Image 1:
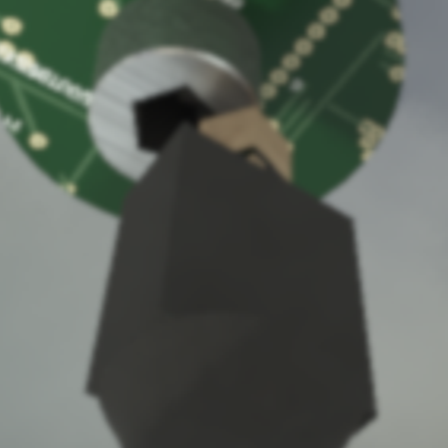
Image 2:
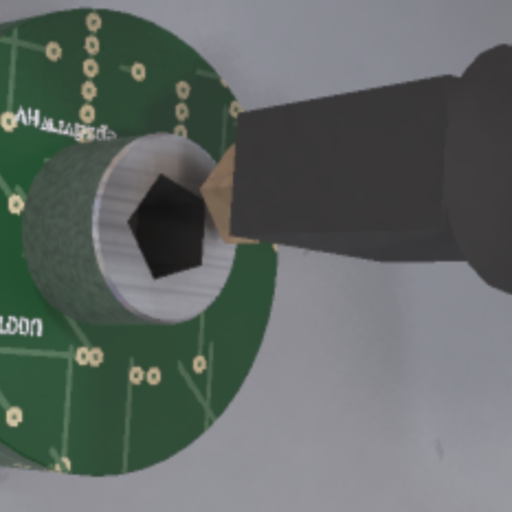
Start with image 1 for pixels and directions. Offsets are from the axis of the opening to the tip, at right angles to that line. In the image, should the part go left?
Yes
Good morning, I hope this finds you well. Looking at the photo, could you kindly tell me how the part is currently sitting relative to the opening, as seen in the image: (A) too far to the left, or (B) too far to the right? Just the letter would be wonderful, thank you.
B
